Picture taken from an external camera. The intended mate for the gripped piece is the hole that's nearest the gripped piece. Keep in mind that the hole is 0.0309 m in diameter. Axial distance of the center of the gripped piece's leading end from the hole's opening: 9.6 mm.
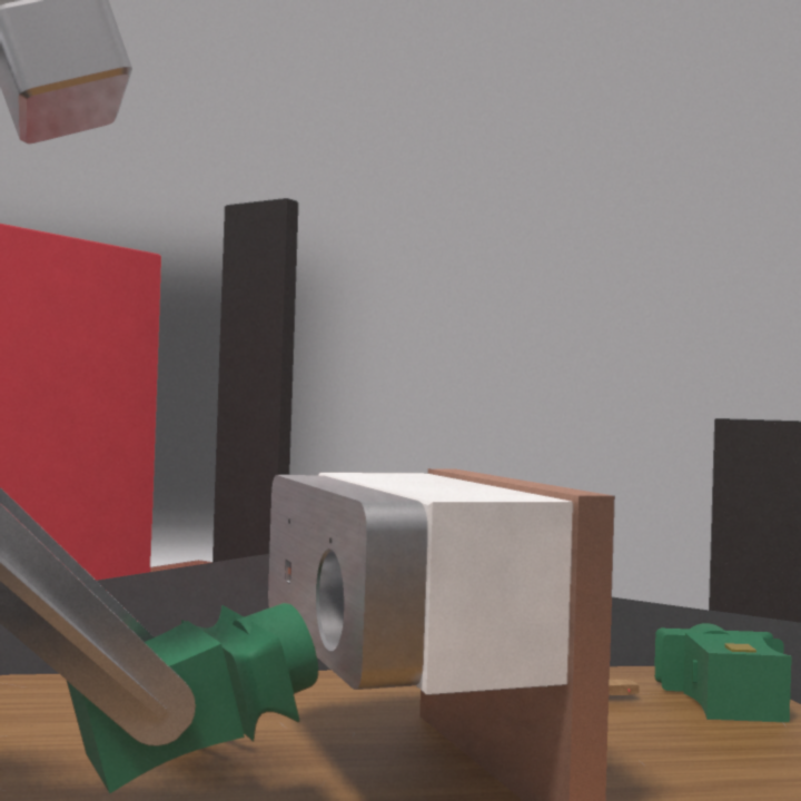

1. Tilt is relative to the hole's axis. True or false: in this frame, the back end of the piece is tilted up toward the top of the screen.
False
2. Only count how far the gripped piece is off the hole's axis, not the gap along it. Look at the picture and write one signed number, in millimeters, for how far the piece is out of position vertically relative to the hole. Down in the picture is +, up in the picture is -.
+13.6 mm
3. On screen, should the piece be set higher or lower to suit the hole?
higher
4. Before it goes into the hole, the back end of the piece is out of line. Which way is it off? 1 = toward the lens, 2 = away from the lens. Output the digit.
1
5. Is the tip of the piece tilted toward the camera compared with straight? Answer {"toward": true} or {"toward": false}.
{"toward": false}
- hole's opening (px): (329, 599)
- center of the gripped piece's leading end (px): (300, 643)
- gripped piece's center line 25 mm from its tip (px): (227, 671)
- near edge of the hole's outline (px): (343, 597)
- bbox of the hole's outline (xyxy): [316, 551, 343, 647]
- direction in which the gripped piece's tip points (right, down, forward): [0.86, -0.24, 0.45]
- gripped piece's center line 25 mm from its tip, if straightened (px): (222, 647)
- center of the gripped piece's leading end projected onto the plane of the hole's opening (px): (328, 642)
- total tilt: 17°
